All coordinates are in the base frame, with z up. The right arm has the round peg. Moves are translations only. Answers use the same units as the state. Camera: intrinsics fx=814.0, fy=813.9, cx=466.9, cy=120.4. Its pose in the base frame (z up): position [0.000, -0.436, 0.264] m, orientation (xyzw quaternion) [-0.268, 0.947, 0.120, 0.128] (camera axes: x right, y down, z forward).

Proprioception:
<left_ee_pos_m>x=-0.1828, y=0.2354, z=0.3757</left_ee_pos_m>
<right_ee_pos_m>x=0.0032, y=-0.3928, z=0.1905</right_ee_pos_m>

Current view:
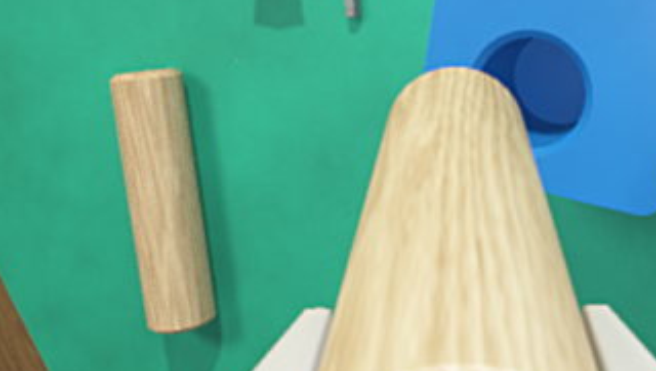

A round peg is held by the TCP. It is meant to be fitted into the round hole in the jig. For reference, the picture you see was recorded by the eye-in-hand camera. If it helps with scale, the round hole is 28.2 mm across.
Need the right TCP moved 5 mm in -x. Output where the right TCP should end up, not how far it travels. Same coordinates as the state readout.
x=-0.0018, y=-0.3928, z=0.1905
